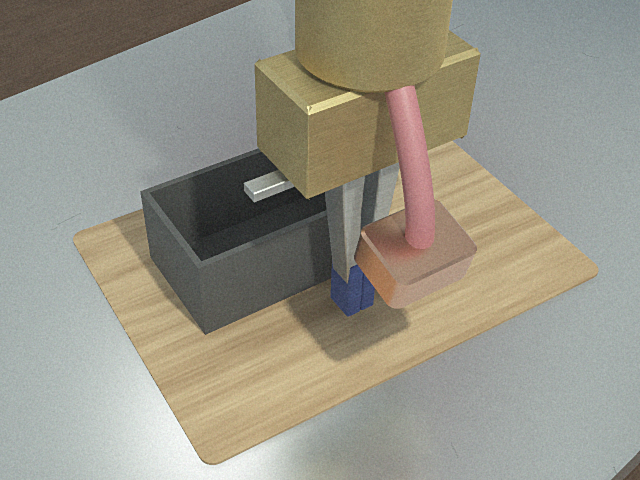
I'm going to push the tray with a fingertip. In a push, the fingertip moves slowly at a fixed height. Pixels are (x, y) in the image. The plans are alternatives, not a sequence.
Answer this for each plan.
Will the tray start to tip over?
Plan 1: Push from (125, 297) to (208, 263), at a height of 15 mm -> No.
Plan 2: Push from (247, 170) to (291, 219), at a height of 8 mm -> No.
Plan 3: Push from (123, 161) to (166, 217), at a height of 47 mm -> No.
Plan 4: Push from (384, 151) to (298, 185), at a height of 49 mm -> No.
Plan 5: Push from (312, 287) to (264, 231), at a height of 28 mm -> No.
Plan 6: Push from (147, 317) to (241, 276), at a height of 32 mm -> No.
